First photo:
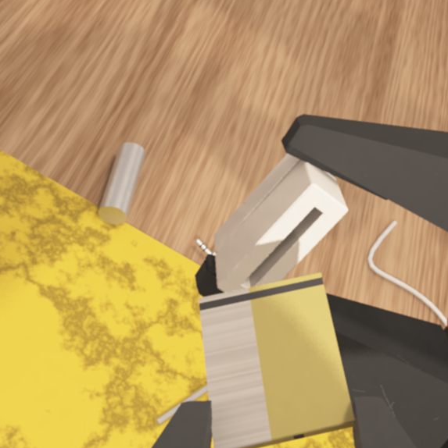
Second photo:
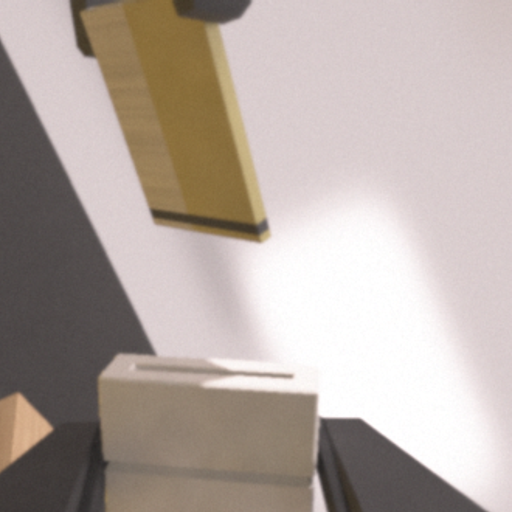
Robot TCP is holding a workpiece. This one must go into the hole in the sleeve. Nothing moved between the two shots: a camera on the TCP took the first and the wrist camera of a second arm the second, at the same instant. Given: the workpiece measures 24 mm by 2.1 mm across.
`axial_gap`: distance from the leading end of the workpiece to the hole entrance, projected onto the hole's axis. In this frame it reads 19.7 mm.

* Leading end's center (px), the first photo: [260, 287]
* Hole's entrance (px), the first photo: [282, 249]
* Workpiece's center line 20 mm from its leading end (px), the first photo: [275, 377]
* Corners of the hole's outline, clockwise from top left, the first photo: [314, 207], [323, 213], [250, 290], [241, 284]
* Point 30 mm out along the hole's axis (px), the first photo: [299, 330]
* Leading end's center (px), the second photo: [208, 231]
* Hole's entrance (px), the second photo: [211, 370]
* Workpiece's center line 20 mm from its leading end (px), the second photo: [168, 96]
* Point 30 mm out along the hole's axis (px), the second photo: [212, 163]
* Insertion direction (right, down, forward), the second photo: [0.00, 0.93, 0.37]
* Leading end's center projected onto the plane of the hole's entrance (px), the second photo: [209, 354]
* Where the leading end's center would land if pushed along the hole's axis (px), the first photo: [253, 238]
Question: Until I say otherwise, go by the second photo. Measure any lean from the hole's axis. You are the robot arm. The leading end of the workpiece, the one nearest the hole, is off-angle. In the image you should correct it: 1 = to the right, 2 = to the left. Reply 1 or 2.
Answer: 2
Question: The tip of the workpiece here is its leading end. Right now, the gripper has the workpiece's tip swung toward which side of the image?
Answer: Right
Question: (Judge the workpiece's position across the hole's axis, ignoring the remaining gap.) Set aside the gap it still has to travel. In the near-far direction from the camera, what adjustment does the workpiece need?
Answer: Move it nearer the camera.
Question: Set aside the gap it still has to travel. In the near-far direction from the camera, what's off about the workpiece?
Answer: It's too far from the camera.
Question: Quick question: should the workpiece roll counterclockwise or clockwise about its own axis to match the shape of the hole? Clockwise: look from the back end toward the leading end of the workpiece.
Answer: Counterclockwise
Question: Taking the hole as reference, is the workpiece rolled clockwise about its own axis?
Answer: Yes
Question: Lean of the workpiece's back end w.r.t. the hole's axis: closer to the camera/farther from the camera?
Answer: Closer
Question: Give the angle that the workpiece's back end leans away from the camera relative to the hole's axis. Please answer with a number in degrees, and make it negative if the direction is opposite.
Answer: -13.5
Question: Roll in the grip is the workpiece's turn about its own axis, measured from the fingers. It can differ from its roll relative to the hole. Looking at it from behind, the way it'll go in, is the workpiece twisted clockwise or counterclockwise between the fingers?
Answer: counterclockwise
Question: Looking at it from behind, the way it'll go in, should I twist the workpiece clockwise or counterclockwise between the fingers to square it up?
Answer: clockwise
